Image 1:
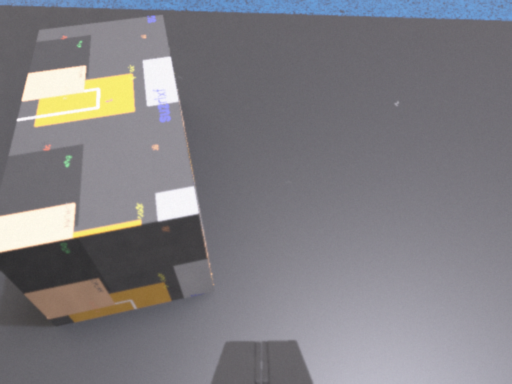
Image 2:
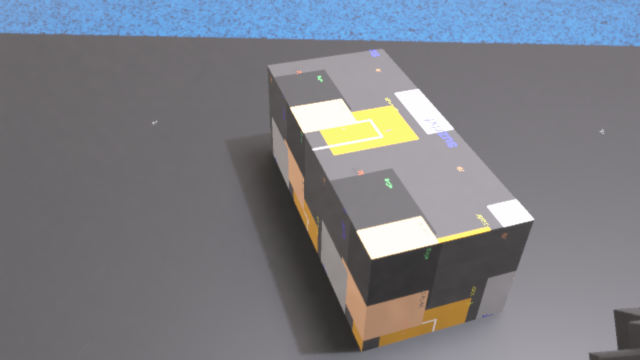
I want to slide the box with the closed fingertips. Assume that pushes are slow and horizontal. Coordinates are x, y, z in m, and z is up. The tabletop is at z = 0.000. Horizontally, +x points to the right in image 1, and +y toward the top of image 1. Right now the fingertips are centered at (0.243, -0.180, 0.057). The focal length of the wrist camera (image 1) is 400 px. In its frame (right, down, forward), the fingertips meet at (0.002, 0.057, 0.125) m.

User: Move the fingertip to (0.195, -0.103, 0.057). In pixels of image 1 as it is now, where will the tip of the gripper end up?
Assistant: (152, 189)

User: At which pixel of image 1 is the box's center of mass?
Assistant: (117, 146)

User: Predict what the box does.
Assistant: It slides along with almost no turn.

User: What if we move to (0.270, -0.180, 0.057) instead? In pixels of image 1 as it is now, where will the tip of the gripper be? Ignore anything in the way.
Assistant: (350, 373)

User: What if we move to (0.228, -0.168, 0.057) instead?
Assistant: (217, 336)
